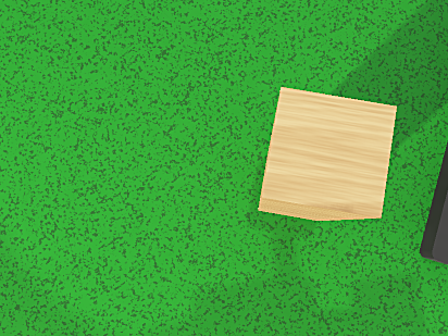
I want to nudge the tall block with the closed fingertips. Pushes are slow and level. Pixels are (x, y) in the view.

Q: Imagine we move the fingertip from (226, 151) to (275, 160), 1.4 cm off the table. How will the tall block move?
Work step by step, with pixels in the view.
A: In the view, it goes mostly right.
The center of mass is at (305, 174). Projected to the push's height, it's at (295, 184).
The push's line passes above the center of mass.
Pushing right, above the center of mass, turns it clockwise.
Answer: It slides, and turns clockwise by about 15° (seen from above).
